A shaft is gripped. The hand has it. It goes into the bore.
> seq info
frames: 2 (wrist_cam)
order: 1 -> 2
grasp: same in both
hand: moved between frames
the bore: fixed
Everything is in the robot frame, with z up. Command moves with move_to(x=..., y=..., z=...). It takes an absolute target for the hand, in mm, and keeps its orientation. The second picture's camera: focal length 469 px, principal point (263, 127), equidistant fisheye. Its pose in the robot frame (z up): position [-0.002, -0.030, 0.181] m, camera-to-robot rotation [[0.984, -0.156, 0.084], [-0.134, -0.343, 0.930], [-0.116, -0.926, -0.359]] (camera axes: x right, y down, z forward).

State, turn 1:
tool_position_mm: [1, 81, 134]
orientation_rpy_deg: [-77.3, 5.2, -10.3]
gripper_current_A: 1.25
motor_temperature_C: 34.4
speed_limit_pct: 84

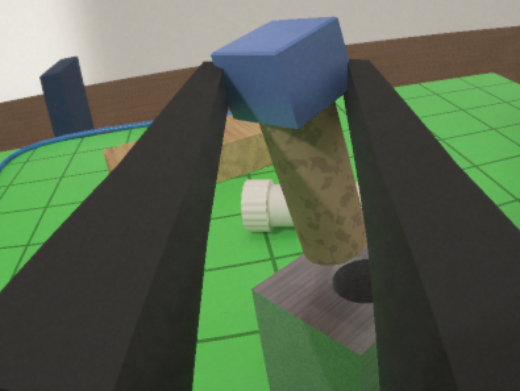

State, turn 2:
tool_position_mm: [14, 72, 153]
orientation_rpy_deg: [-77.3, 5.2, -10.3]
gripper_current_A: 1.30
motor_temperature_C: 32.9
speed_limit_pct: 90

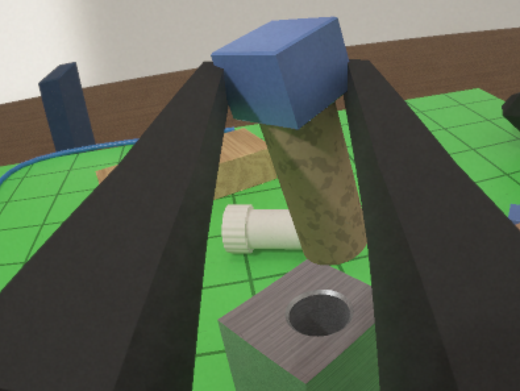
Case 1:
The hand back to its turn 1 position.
move_to(x=1, y=81, z=134)
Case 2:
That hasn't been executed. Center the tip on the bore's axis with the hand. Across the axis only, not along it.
move_to(x=9, y=79, z=153)
